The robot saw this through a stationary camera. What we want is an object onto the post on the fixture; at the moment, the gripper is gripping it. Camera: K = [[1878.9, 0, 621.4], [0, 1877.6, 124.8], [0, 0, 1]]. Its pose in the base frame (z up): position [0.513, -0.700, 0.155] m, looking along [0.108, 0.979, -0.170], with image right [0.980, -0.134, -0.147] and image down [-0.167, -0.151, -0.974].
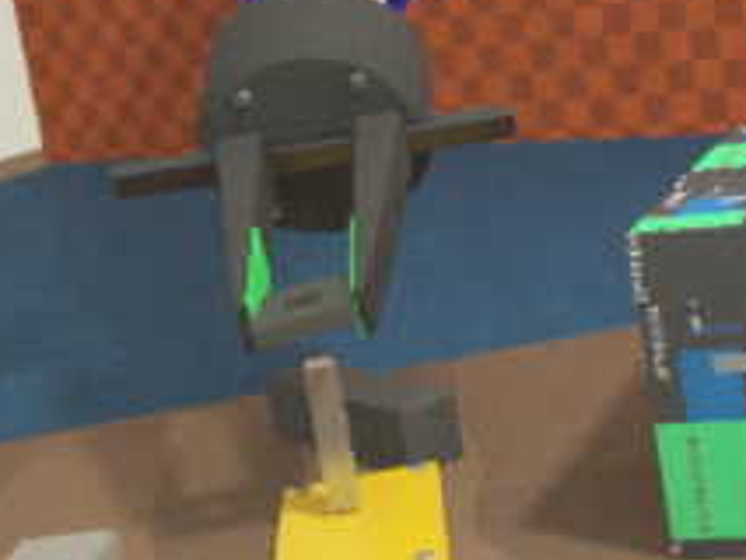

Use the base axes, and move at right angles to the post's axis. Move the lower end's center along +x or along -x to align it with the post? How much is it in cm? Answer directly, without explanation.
0.0 cm

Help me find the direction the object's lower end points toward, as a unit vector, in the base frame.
[0.13, 0.09, -0.99]

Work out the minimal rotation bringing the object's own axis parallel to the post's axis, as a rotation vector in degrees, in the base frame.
[-5, 8, 0]

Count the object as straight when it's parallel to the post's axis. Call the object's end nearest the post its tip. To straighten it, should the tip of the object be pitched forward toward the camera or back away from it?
The tip should be pitched forward toward the camera.

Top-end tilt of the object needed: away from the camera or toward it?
The top end needs tilting 5° away from the camera.

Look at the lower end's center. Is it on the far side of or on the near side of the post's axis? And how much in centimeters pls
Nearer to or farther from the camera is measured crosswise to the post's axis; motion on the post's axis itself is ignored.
Can't tell exactly from this view: probably between 1.5 cm to the near side and 0.0 cm. I'd look again from closer, or from another side.

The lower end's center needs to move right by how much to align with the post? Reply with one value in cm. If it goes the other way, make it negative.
0.1

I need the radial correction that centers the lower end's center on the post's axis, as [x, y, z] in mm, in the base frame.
[0.3, 6.5, 0.0]

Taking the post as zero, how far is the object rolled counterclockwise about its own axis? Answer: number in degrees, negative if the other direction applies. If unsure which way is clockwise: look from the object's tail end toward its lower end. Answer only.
-5

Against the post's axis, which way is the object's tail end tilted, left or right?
left

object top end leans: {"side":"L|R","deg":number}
{"side":"L","deg":8}

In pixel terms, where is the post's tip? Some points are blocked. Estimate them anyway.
(318, 356)

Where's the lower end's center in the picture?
(309, 320)

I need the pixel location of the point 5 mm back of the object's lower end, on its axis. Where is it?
(303, 303)

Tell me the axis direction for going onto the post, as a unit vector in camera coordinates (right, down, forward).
[0.15, 0.97, 0.17]

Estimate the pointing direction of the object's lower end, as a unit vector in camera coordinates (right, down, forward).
[0.26, 0.93, 0.27]

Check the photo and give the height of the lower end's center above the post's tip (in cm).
1.2

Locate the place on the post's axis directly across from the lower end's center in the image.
(310, 314)

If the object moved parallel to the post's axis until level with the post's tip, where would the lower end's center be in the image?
(316, 363)
